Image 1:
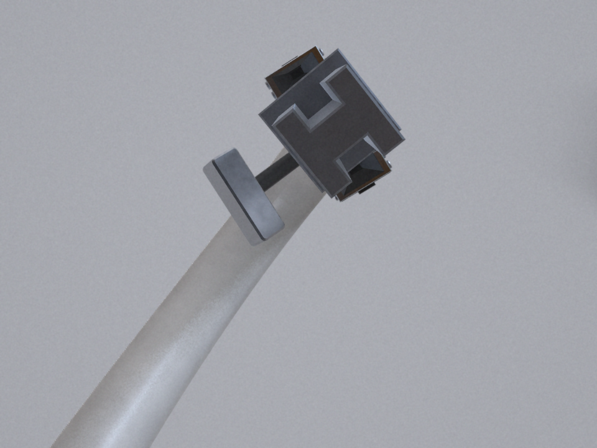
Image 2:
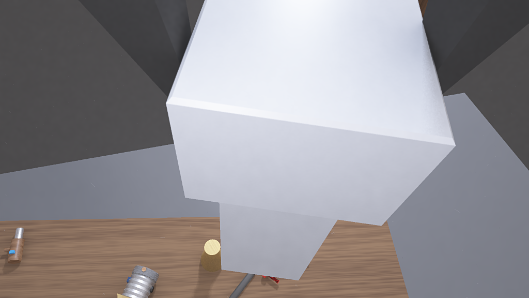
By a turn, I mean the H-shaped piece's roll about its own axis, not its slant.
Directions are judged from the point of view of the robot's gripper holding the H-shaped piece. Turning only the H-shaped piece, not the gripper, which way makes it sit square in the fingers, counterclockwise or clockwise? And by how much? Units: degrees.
Counterclockwise, 7°
